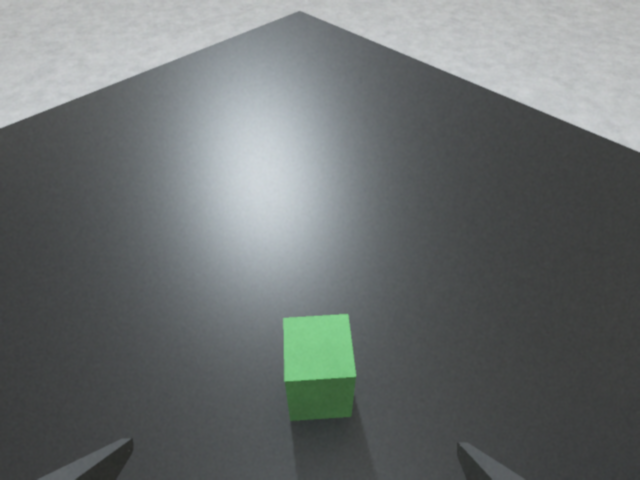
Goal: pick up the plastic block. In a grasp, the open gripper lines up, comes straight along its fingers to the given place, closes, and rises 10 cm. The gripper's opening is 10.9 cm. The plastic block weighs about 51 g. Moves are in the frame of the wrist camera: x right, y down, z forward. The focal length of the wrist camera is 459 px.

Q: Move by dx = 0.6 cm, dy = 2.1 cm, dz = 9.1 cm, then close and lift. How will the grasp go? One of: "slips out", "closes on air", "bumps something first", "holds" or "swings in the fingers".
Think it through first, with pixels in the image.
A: Open fingertips: (214, 406) and (417, 409)
Their height above the table: 0.8 cm
Way in: clear.
The fingers overlap it by 0.8 cm from their tips.
Width at the pads: 3.3 cm
Once gripped, the pads press on it head-on.
Weight: about 51 g
Center of mass: (318, 368)
The pads can hold that.
Answer: holds
